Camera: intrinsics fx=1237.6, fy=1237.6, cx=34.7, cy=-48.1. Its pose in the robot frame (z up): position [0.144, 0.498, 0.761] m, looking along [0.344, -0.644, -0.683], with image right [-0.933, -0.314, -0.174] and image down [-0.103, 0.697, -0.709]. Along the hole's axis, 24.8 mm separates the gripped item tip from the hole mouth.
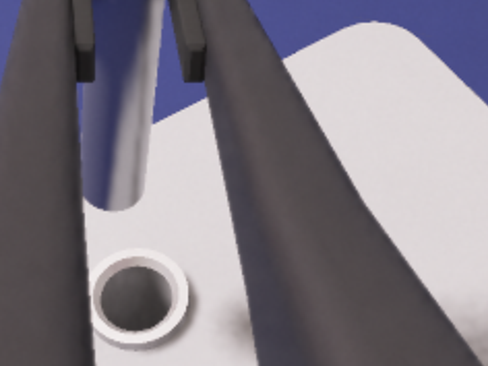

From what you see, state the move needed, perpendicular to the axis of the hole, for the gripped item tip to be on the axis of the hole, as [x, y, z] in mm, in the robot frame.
[0.0, 0.1, 0.0]
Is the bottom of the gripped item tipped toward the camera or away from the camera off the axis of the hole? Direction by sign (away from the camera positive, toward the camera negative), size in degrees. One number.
2
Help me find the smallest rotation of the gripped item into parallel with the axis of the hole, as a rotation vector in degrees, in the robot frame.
[-3, 10, 0]
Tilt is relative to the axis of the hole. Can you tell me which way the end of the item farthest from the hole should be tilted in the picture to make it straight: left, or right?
Left
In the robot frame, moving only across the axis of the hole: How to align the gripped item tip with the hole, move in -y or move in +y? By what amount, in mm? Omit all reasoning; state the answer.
+y, 0.1 mm
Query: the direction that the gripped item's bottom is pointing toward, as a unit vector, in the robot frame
[0.17, 0.04, -0.98]
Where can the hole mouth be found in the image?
(135, 294)
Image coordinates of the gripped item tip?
(111, 188)
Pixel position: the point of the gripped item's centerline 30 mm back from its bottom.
(123, 24)
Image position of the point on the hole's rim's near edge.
(142, 326)
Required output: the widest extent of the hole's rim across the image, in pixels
73 px
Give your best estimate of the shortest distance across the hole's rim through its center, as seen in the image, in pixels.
65 px
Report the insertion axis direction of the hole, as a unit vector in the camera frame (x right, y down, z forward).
[0.17, 0.71, 0.68]
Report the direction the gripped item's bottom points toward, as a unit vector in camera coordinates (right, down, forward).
[0.00, 0.71, 0.70]
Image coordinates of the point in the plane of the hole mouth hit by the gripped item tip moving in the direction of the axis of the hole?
(135, 294)
